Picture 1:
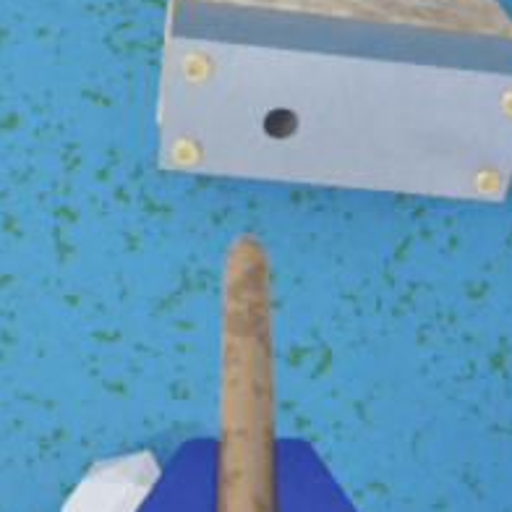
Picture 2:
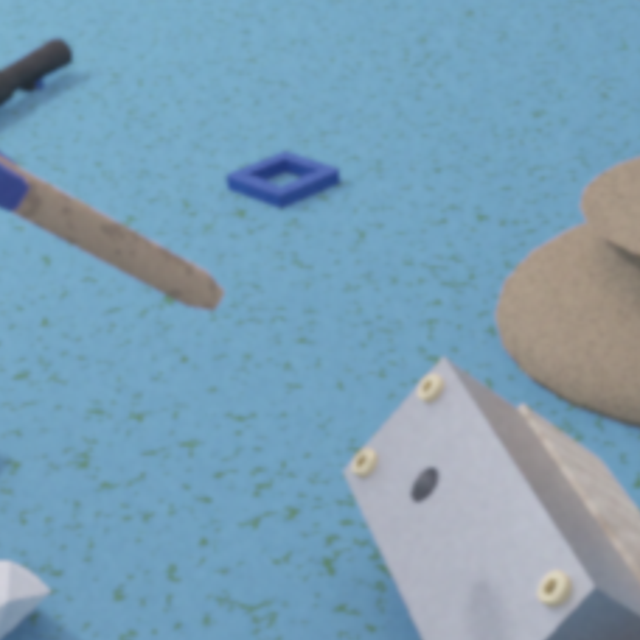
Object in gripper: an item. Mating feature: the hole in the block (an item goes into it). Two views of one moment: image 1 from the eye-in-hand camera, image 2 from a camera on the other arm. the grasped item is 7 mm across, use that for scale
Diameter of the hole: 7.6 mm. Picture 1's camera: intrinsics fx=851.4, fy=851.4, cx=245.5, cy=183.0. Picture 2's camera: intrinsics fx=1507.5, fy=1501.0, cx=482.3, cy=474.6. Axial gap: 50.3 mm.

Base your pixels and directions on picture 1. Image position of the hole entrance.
[280, 123]
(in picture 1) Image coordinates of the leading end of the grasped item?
[246, 245]
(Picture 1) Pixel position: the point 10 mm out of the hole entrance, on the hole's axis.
[284, 147]
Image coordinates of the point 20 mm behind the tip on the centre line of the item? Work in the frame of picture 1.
[246, 342]
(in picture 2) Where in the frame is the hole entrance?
[424, 484]
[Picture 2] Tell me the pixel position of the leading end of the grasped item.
[217, 300]
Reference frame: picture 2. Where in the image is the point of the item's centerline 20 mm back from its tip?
[114, 243]
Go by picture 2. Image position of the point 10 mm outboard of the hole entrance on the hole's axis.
[385, 460]
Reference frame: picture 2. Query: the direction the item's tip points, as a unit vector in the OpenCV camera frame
[0.75, 0.40, 0.52]
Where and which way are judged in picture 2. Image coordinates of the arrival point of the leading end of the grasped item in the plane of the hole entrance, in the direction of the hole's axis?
[426, 437]
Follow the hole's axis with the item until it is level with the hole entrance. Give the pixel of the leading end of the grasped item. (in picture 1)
[235, 97]
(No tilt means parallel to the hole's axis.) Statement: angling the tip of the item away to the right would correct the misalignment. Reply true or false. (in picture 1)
false
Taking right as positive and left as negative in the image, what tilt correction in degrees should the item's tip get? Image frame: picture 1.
-3°
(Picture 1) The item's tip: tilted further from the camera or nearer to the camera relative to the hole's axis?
Nearer
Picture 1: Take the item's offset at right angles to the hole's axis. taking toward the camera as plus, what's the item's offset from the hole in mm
+7.4 mm
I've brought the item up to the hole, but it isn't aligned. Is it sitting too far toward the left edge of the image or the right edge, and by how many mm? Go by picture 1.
The left edge, 8.8 mm
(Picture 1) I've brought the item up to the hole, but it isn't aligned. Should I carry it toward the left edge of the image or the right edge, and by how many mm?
The right edge, 8.8 mm
